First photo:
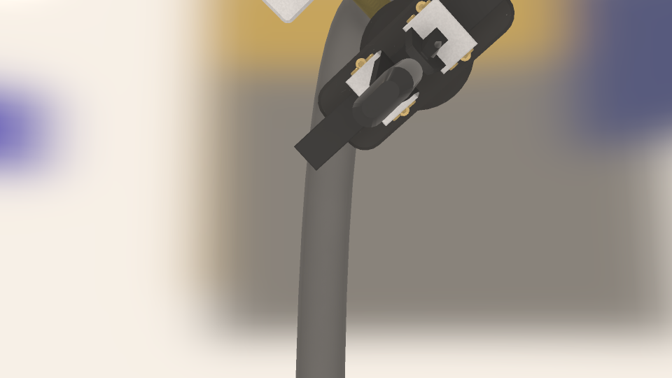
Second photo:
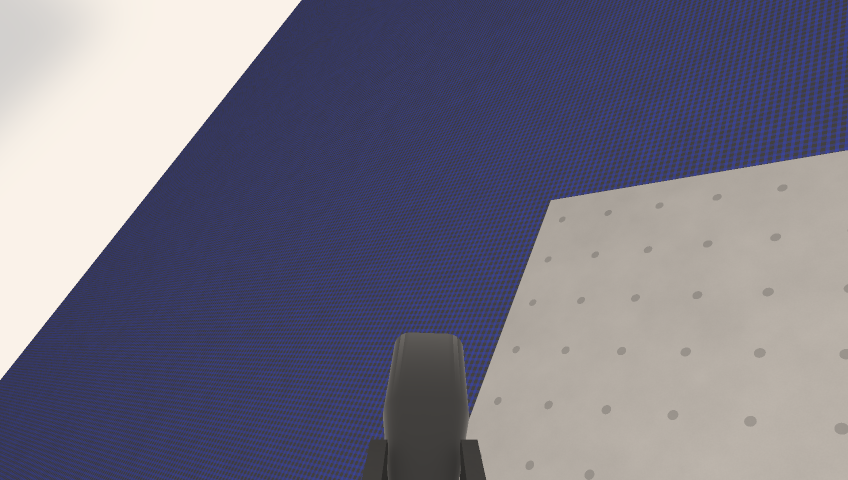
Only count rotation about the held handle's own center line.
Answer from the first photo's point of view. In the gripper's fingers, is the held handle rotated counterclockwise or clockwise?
counterclockwise
